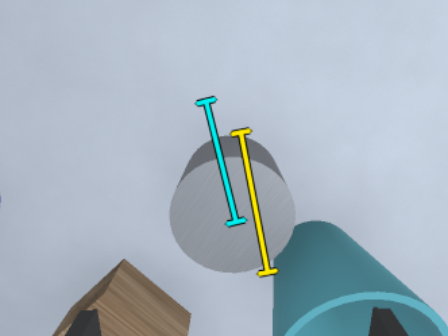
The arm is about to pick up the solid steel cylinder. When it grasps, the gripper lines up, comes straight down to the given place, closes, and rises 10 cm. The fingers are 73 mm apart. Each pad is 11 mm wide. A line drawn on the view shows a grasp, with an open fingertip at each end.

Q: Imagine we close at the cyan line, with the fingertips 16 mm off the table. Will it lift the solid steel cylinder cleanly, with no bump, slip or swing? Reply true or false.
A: false
